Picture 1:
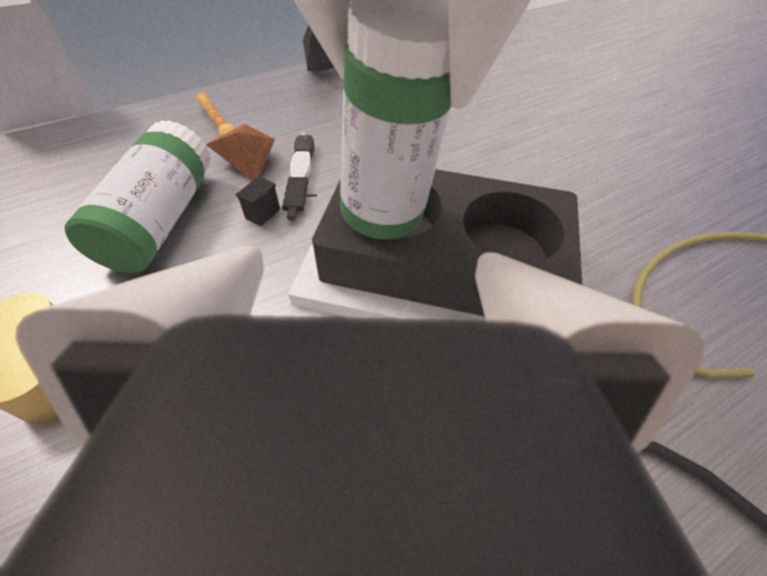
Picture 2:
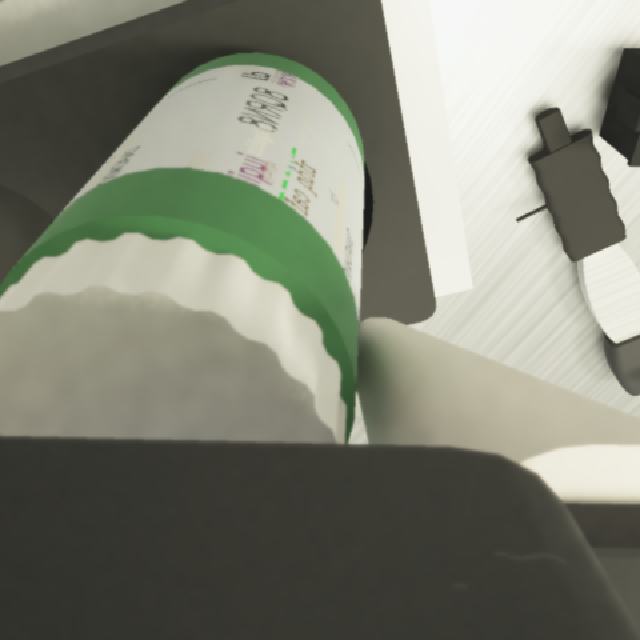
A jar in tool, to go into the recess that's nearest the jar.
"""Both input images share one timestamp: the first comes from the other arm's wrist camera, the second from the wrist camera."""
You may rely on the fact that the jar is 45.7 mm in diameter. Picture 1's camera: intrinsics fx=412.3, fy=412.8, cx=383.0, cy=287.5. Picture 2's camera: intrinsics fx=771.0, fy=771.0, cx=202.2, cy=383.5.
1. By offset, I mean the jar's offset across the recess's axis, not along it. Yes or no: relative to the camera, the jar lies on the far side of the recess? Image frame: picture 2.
No
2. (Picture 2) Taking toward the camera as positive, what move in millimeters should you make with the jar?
-12 mm
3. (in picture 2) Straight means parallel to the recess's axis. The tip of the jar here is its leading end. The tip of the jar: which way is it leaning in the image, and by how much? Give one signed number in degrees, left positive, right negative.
-6°
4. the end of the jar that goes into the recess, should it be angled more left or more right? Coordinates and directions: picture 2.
left
